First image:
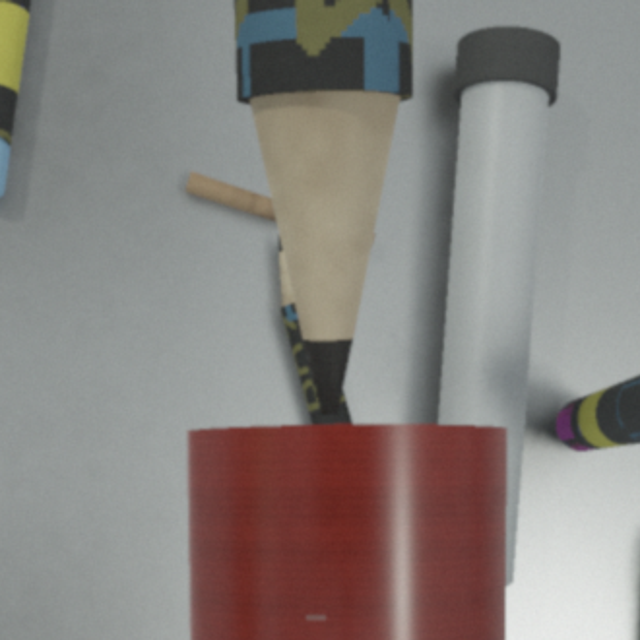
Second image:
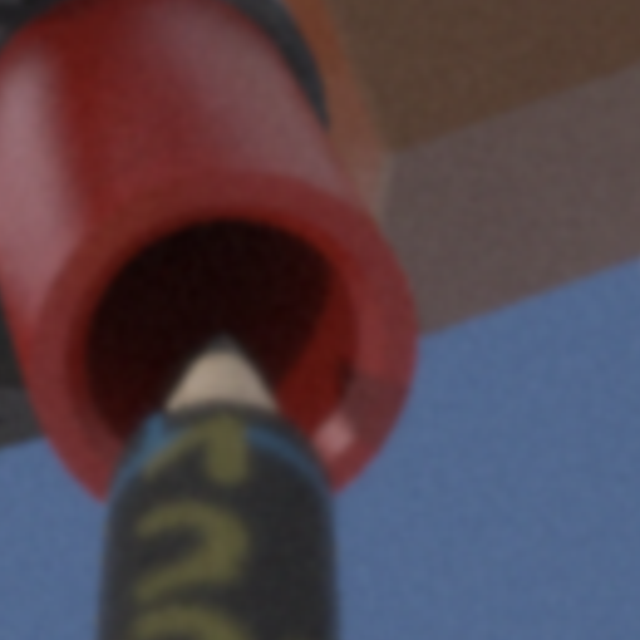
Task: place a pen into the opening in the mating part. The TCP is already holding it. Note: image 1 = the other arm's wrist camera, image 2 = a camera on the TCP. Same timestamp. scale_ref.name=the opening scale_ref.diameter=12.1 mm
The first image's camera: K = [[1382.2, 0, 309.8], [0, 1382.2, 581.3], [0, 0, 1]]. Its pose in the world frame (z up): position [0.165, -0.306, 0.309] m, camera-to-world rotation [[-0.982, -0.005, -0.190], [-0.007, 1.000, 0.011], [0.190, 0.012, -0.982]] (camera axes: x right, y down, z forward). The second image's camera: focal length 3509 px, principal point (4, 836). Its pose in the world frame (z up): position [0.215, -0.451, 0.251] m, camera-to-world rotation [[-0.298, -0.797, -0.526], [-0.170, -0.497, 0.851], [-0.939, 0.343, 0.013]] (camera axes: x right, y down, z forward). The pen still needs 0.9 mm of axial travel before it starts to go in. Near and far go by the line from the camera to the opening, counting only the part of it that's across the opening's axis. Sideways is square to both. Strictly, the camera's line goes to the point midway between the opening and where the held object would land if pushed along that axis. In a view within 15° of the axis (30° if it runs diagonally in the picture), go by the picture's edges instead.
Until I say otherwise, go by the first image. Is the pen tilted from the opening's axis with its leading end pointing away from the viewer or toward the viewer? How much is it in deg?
10° away
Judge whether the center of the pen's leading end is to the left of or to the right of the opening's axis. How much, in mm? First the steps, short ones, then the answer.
Leading end at (329, 413), opening at (346, 430)
Gap along the axis ≈ 0.9 mm
Pushed straight in, it lands at (329, 430)
Its miss has a component of 16.6 px to the left
Scale that way ≈ 18.82 px/mm
Offset = 16.6 / 18.82 = 0.9 mm
Final answer: 0.9 mm left
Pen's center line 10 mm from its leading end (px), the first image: (326, 219)
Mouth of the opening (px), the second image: (225, 358)
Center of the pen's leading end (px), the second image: (222, 347)
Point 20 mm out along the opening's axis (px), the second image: (309, 555)
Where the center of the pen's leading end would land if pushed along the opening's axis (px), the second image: (219, 339)
